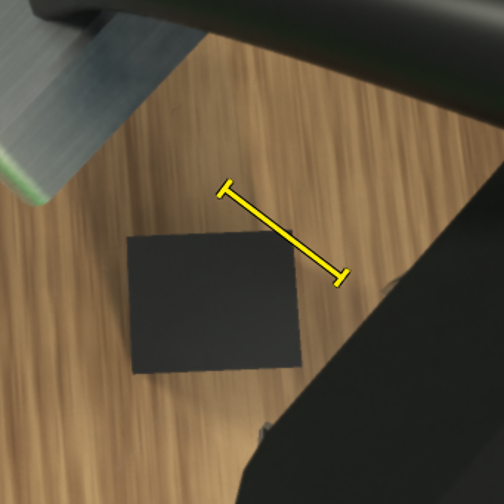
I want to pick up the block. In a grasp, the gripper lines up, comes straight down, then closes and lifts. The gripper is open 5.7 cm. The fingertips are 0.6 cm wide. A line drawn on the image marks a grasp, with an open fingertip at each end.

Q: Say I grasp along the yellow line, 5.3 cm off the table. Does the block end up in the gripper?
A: No
